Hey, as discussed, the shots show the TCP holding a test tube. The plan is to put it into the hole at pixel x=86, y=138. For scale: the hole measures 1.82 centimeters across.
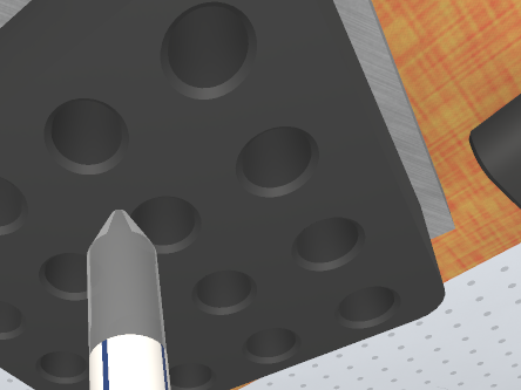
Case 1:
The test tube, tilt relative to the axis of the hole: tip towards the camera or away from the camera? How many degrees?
Away, 3°
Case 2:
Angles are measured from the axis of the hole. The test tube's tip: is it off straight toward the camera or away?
Away, by 3°.
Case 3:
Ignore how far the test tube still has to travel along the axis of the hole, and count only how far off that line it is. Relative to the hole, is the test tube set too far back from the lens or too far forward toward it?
Too far forward toward the lens, 9.8 mm.
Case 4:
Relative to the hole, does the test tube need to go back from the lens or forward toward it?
Back from the lens, 9.8 mm.
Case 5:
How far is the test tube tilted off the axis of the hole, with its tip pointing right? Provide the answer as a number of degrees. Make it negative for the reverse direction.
-3
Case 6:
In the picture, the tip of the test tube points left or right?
left
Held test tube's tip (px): (119, 216)
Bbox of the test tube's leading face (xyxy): [110, 209, 127, 223]
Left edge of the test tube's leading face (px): (110, 216)
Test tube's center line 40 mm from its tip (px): (128, 362)
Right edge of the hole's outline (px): (122, 140)
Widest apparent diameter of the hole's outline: 72 px
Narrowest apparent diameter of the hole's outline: 63 px
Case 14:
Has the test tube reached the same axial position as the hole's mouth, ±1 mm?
No
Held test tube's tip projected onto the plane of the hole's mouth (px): (120, 104)
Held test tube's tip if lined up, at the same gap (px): (81, 248)
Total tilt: 4°
